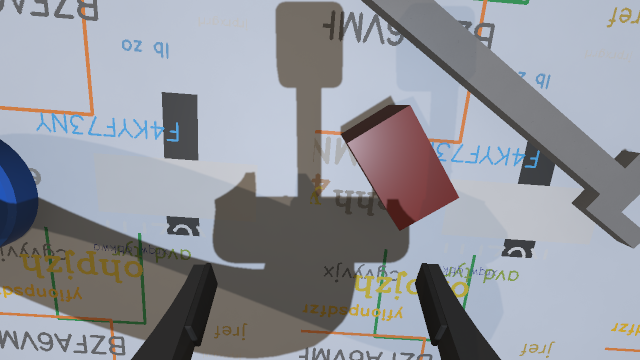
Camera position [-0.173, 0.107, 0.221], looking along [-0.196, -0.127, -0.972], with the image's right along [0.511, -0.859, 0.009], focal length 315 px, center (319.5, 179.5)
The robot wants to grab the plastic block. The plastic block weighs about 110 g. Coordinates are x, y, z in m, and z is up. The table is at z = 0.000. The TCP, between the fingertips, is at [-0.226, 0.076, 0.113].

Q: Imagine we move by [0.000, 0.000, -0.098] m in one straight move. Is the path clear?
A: No

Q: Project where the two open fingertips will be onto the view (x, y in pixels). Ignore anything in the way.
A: [260, 198] and [373, 198]

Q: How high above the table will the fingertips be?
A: 0.015 m

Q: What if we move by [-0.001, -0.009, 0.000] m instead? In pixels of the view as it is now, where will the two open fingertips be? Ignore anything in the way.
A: [235, 286] and [435, 286]

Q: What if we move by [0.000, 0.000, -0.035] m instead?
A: [237, 236] and [395, 236]

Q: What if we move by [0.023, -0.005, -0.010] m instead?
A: [261, 220] and [454, 220]

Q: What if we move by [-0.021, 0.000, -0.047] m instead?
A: [225, 257] and [368, 257]

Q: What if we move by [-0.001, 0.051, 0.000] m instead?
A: [83, 210] and [298, 210]

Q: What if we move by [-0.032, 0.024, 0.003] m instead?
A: [117, 315] and [320, 314]

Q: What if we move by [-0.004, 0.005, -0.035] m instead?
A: [224, 238] and [382, 238]
